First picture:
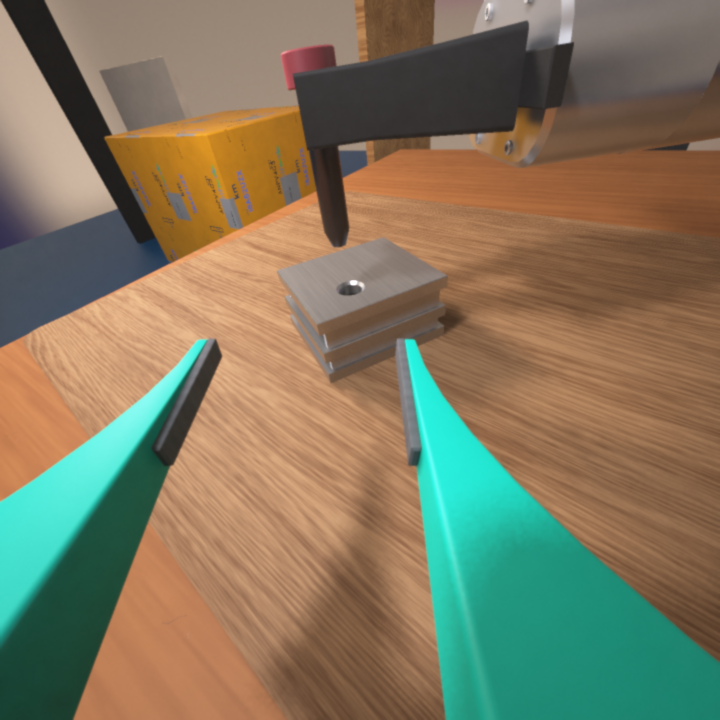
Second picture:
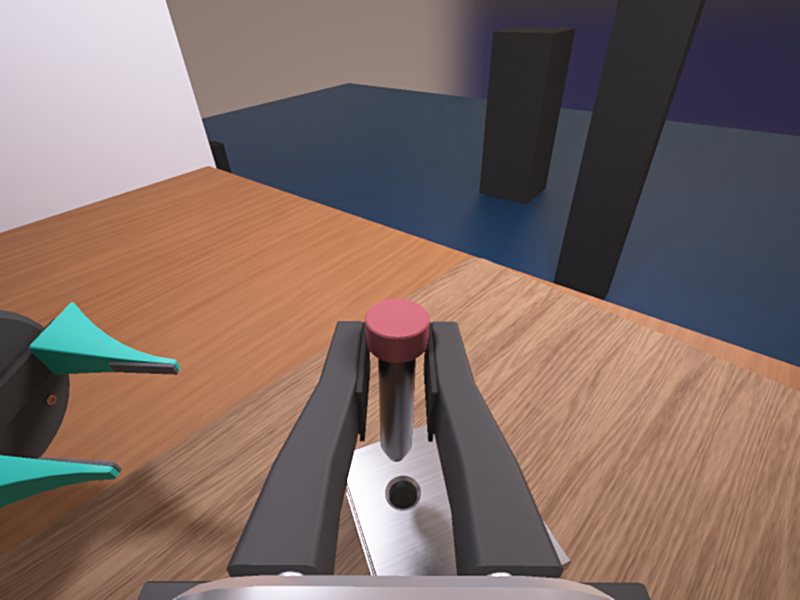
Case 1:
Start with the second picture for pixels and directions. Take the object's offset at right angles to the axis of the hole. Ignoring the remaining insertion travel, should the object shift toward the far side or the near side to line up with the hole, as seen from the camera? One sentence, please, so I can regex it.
It should shift toward the near side.
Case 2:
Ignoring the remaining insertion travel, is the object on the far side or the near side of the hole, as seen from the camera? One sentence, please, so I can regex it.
It is on the far side.
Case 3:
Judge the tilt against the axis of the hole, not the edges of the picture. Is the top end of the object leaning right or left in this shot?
Right.
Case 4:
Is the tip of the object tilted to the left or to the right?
The tip is tilted to the left.
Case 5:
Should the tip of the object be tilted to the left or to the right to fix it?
The tip should be tilted to the right.
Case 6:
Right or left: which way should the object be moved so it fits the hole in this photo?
right
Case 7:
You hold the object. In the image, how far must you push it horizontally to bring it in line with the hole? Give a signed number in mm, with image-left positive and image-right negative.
-1.8 mm
